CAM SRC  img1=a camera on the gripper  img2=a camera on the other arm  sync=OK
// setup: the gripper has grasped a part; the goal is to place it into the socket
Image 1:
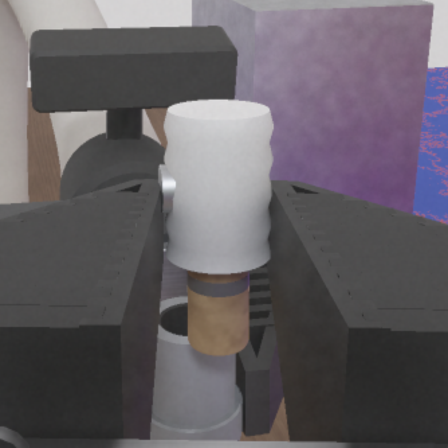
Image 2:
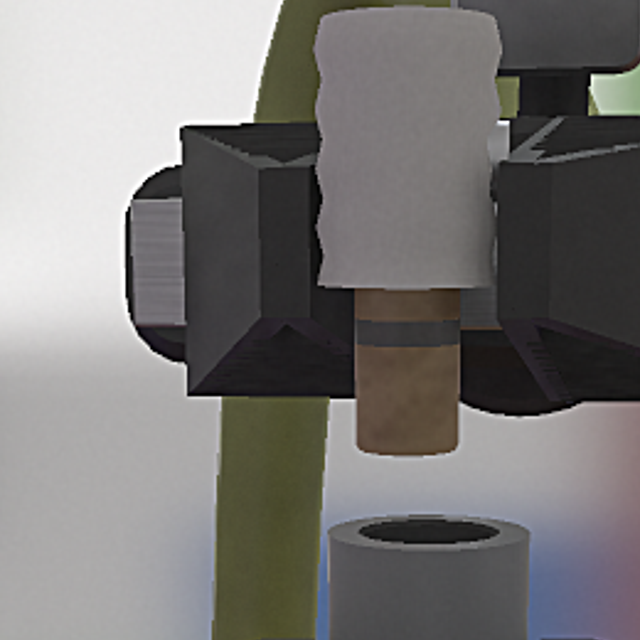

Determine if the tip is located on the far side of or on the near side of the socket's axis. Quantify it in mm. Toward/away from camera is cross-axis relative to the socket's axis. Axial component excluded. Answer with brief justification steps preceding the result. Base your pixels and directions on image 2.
Image 2: tip at (407, 447), socket at (428, 531)
Image 1: tip at (218, 340), socket at (190, 319)
Let g be the gap along the axis, d the offset away from image 2's camera, and s the offset to the right in image 2
s ≈ -2.0 mm
In image 2 it looks 8.0 mm out along the axis: 0.98 g + 0.18 d = 8.0
In image 1 it looks -3.4 mm out along the axis: 0.86 g - 0.5 d - 0.08 s = -3.4
Solving: g = 5.2 mm, d = 16.1 mm
Final answer: far side, 16.1 mm

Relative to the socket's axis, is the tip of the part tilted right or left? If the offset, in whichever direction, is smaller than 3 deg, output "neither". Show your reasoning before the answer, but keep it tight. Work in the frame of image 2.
Tip at (407, 447)
30 mm back along its center line: (407, 121)
If it were straight, that would be at (407, 123)
The difference has a component of 0.2 px right
At about 10.93 px/mm, that's 0.2 / 10.93 = 0.0 mm
Its tail end leans asin(0.0 / 30) = 0° that way
Final answer: neither
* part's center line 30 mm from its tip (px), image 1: (218, 163)
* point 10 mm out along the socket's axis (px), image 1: (190, 270)
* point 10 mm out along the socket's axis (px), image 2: (429, 413)
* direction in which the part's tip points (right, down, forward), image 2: [0.00, 0.97, 0.24]
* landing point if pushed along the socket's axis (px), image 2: (407, 501)
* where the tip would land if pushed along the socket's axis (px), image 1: (217, 368)

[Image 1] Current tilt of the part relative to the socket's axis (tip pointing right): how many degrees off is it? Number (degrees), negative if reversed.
+1
